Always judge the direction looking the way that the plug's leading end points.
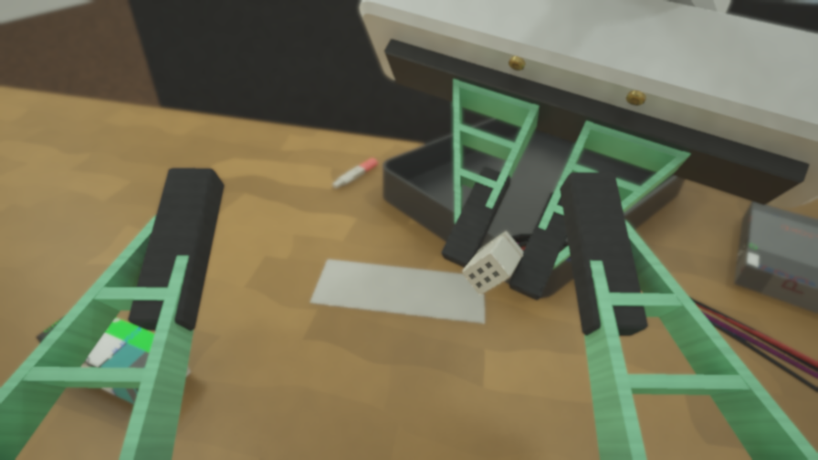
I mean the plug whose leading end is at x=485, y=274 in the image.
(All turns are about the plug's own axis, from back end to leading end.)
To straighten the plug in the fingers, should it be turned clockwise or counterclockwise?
clockwise
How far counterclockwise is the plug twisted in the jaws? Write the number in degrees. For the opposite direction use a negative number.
31.2
